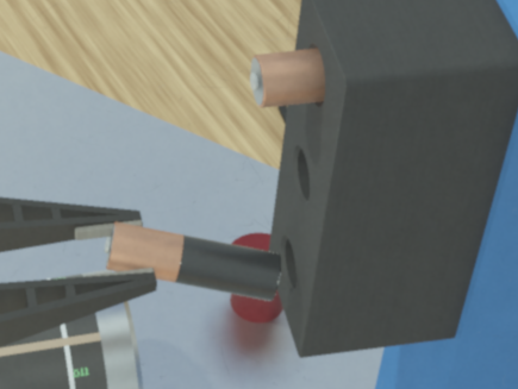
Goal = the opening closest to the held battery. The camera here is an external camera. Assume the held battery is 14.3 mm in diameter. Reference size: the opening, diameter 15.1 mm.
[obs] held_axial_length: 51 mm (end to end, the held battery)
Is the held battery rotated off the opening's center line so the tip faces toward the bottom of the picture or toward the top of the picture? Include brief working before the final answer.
Tip at (276, 277)
50 mm back along its center line: (110, 245)
If it were straight, that would be at (109, 297)
The difference has a component of 51.9 px toward the top of the picture
At about 3.44 px/mm, that's 51.9 / 3.44 = 15.1 mm
Its rear end leans asin(15.1 / 50) = 18° that way, so its tip points toward the bottom of the picture
Answer: down

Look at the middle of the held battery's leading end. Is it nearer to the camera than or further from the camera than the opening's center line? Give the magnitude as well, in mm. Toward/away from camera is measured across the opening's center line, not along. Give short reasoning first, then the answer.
Tip at (276, 277), opening at (288, 263)
Gap along the axis ≈ 6.6 mm
Pushed straight in, it lands at (297, 274)
Its miss has a component of 7.8 px nearer to the camera
Scale that way ≈ 0.79 px/mm
Offset = 7.8 / 0.79 = 9.9 mm
Answer: 9.9 mm nearer

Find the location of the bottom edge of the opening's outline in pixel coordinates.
(292, 288)

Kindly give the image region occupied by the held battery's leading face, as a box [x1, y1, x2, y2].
[270, 253, 281, 301]
